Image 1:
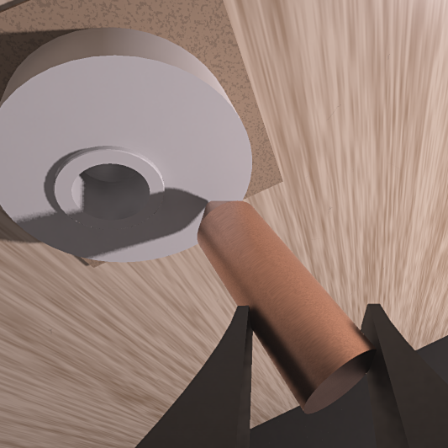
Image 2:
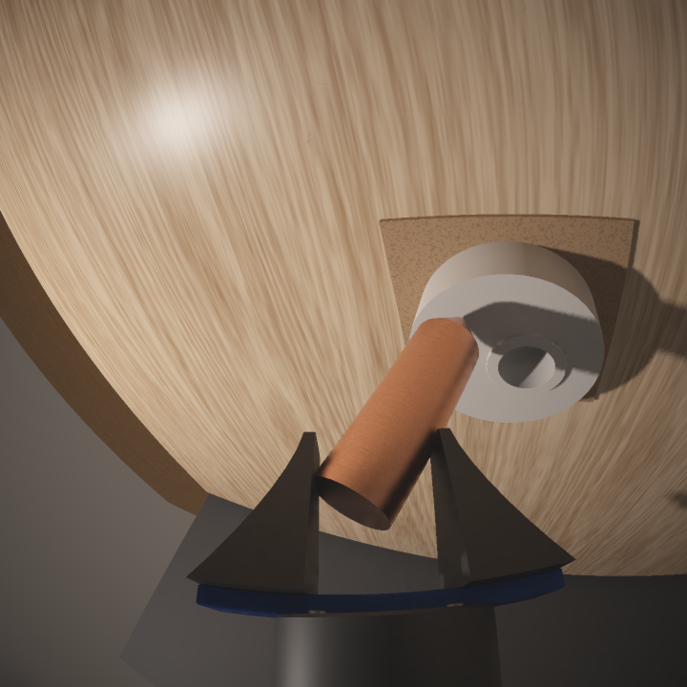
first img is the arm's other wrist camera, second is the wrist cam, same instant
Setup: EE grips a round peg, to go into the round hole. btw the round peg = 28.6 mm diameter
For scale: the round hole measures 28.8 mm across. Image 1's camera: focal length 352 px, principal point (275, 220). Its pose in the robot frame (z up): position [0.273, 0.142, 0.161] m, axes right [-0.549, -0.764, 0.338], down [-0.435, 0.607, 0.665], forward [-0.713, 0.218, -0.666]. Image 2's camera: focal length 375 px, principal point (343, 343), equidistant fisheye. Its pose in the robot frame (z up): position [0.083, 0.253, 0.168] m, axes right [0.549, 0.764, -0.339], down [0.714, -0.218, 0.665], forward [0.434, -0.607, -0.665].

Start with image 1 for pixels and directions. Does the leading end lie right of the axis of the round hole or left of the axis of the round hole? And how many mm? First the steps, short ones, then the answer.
Leading end at (211, 206), round hole at (112, 193)
Gap along the axis ≈ 0.8 mm
Pushed straight in, it lands at (211, 205)
Its miss has a component of 94.0 px right
Scale that way ≈ 2.39 px/mm
Offset = 94.0 / 2.39 = 39.3 mm
So: Right, 39.3 mm
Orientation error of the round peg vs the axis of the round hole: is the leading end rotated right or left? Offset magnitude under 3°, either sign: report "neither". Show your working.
Leading end at (211, 206)
50 mm back along its center line: (266, 279)
If it were straight, that would be at (240, 291)
The difference has a component of 27.4 px right
At about 2.63 px/mm, that's 27.4 / 2.63 = 10.4 mm
Its back end leans asin(10.4 / 50) = 12° that way, so its leading end points left
So: Left
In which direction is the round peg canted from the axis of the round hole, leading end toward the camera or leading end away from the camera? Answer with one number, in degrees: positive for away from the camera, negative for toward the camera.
+2
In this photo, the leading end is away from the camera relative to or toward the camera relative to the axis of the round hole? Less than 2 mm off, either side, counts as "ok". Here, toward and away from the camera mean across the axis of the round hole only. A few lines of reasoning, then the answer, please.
Image 1: leading end at (211, 206), round hole at (112, 193)
Image 2: leading end at (459, 322), round hole at (526, 368)
Let g be the gap along the axis, d the offset away from image 1's camera, and s the offset to the right in image 1
s ≈ 39.4 mm
In image 1 it looks 6.3 mm out along the axis: 0.61 g + 0.77 d - 0.16 s = 6.3
In image 2 it looks -20.7 mm out along the axis: 0.71 g - 0.64 d - 0.28 s = -20.7
Solving: g = 0.7 mm, d = 15.8 mm
So: Away
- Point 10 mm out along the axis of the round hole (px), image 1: (113, 209)
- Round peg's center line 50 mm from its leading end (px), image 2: (413, 402)
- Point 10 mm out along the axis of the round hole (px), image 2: (526, 383)
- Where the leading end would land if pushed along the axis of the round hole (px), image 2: (459, 321)
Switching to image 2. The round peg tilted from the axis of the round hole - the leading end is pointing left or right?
Right
